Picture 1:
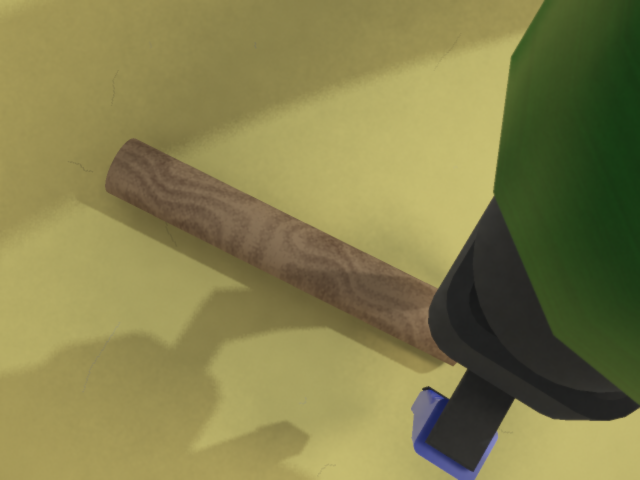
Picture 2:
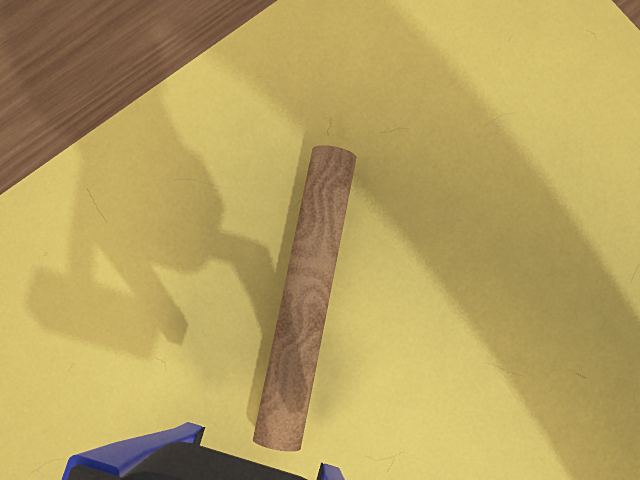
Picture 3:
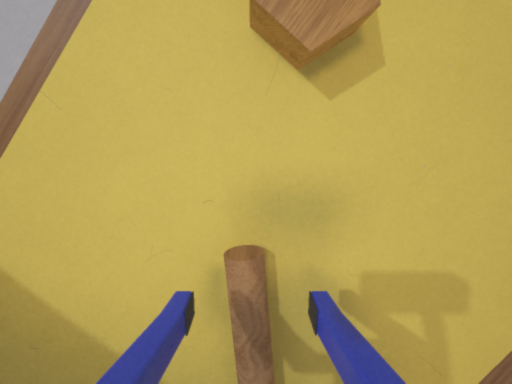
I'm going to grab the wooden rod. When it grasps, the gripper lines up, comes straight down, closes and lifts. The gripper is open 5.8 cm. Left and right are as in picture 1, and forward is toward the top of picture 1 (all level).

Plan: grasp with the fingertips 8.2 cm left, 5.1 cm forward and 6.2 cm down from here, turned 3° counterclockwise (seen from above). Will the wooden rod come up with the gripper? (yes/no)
yes
